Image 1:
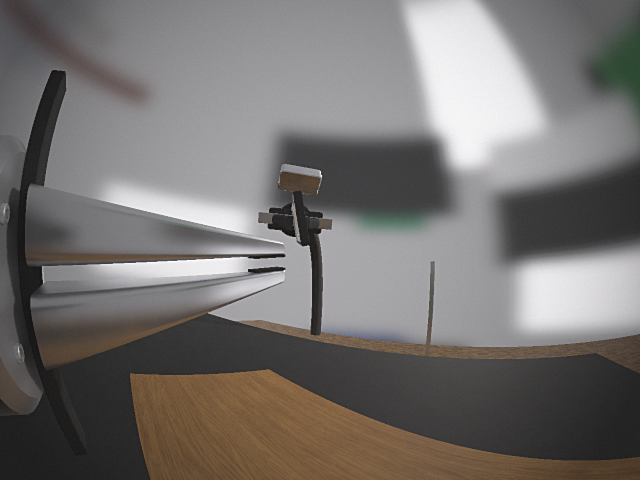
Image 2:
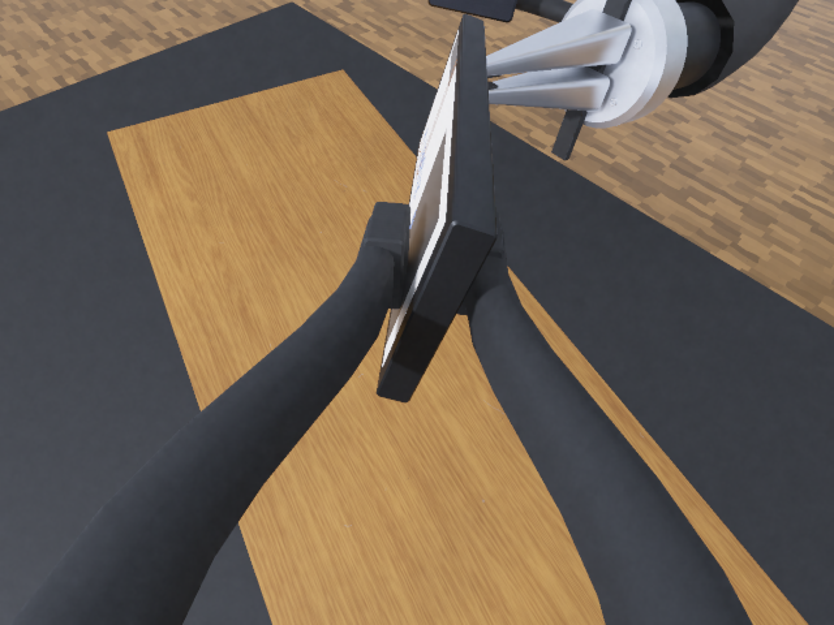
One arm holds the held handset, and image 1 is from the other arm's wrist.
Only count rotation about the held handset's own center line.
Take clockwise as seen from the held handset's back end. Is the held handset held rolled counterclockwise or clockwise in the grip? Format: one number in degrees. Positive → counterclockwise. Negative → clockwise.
-15
